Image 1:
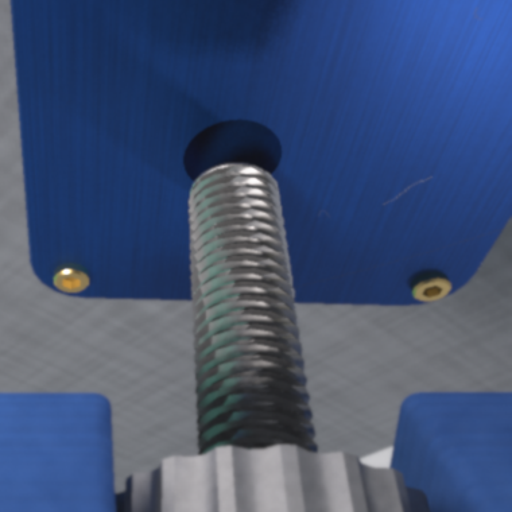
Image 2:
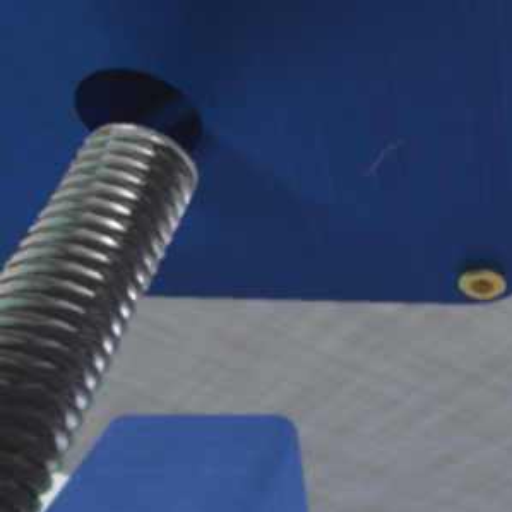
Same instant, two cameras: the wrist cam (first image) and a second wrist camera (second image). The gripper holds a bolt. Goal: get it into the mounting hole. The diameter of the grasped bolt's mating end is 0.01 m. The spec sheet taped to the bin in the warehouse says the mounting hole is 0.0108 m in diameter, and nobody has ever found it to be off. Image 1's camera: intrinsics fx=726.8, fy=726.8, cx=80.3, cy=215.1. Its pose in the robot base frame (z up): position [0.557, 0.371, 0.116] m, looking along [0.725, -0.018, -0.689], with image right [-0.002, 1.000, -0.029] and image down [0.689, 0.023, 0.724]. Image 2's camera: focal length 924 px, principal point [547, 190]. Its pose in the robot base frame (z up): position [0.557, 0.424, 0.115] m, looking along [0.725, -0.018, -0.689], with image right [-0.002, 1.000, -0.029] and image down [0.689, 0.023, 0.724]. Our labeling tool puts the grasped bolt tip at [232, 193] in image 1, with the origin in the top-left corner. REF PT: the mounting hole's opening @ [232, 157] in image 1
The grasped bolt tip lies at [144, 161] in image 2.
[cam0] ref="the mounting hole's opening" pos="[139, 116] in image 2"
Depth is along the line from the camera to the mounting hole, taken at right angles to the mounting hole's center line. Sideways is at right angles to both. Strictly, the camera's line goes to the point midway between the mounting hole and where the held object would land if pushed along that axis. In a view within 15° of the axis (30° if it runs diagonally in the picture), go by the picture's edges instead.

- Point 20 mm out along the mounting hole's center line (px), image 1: [256, 302]
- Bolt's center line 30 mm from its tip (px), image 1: [256, 442]
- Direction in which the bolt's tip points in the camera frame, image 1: [0.08, -0.72, 0.69]
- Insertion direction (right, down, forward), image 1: [0.03, -0.72, 0.69]
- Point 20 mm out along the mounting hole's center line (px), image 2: [47, 300]
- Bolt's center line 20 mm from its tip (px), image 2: [39, 351]
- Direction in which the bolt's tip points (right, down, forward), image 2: [0.08, -0.72, 0.69]
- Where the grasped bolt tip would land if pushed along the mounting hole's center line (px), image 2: [153, 142]
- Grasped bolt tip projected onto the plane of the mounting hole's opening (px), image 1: [230, 178]
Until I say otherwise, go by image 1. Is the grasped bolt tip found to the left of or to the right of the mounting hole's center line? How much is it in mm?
Left, 1 mm
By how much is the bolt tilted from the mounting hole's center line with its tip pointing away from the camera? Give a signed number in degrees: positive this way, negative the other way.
+1
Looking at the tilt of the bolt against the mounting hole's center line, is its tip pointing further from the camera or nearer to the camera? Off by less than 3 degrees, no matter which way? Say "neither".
neither
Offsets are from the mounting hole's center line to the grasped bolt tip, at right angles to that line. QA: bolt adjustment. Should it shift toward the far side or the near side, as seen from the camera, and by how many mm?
Near side, 3 mm
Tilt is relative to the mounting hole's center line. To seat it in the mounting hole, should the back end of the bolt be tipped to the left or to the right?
right
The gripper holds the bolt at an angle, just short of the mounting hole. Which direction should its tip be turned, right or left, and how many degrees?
Left, 3 degrees
